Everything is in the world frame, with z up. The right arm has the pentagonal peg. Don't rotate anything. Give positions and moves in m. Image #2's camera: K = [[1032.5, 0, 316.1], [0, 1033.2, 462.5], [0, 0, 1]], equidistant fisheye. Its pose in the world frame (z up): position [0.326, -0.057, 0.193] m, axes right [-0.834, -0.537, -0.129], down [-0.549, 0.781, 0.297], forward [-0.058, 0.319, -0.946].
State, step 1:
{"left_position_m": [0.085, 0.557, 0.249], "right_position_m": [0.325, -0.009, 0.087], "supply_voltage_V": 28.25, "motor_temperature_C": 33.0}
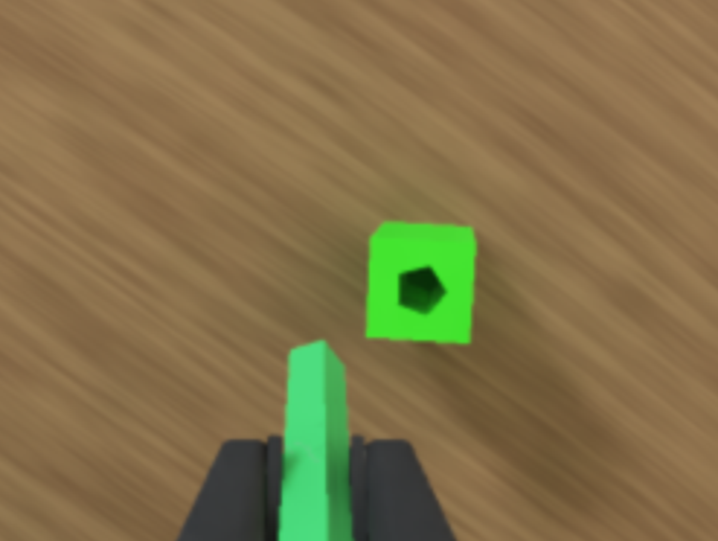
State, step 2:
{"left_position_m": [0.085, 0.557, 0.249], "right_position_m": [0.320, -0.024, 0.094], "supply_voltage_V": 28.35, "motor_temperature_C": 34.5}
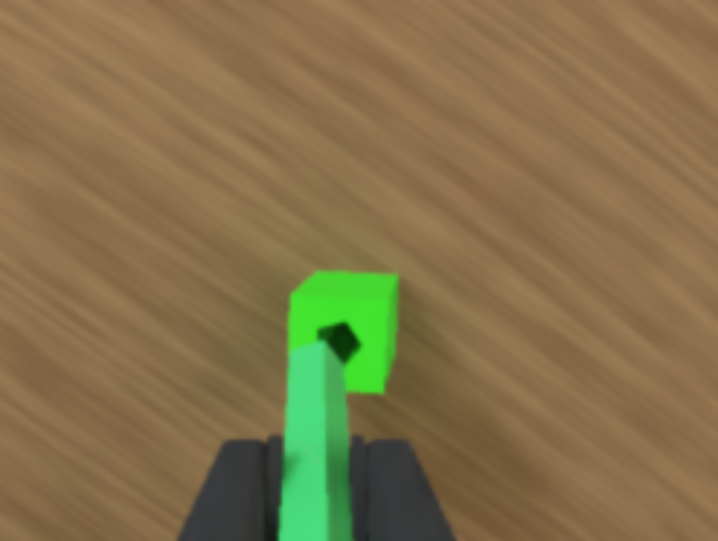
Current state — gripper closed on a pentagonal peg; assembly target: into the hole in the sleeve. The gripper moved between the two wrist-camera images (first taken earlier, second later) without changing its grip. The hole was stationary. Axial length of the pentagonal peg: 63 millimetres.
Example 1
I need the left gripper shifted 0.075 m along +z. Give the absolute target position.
[0.085, 0.557, 0.324]
